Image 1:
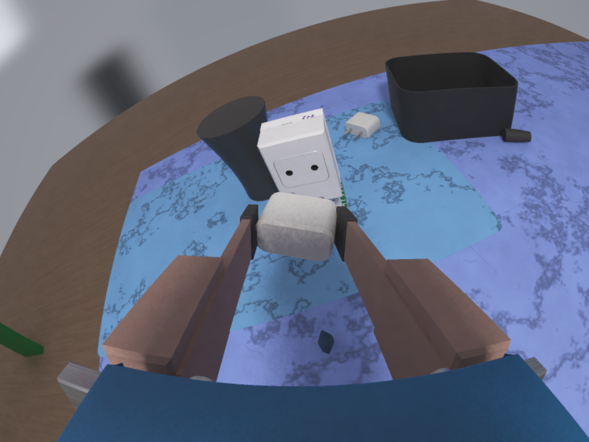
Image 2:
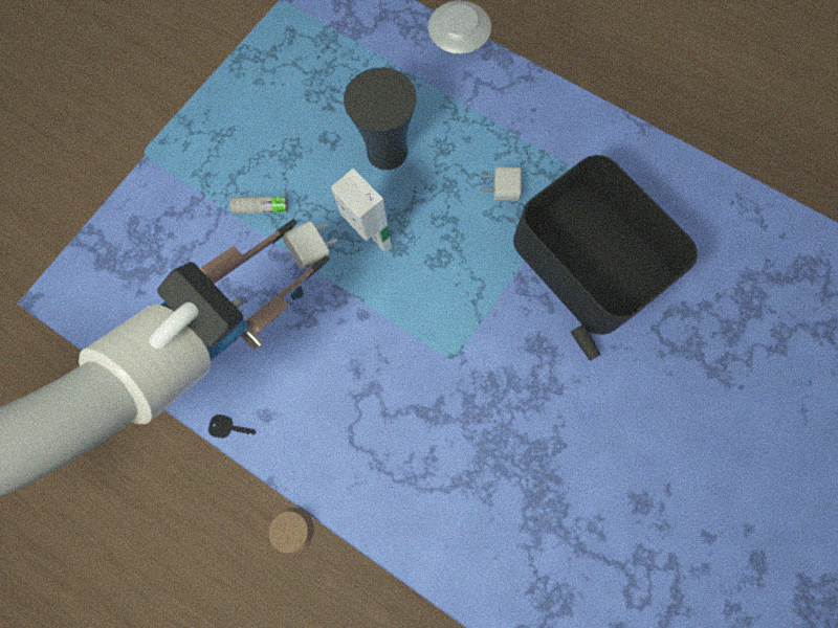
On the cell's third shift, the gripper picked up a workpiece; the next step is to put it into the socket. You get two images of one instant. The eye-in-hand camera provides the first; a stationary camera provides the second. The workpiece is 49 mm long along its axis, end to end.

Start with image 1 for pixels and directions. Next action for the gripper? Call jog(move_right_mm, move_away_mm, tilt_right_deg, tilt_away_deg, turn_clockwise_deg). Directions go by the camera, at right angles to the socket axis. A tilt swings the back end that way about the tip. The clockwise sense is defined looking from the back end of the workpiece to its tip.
jog(-3.8, -0.2, 9, 16, -19)
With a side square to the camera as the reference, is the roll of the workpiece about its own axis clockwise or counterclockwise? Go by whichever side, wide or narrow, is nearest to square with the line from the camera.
counterclockwise
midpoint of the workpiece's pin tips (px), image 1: (307, 196)
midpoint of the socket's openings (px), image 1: (301, 170)
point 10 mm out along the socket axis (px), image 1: (301, 179)
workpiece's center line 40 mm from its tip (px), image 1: (296, 232)
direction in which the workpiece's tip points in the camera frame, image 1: [0.19, -0.55, 0.81]
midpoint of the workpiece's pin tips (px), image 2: (332, 232)
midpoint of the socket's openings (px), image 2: (348, 214)
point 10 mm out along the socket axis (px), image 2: (341, 219)
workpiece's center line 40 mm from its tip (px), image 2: (300, 248)
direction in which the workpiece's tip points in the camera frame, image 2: [0.76, -0.48, 0.44]
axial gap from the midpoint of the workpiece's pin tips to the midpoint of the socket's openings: 26.7 mm
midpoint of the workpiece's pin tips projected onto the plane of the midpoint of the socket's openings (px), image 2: (350, 216)
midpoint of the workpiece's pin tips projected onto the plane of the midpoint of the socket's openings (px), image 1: (307, 170)
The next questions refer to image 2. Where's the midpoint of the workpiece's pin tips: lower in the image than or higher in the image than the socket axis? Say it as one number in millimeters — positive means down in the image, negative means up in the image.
+3.8
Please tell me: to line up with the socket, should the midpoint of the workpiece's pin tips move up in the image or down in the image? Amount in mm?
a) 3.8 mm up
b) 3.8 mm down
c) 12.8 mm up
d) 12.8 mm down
a
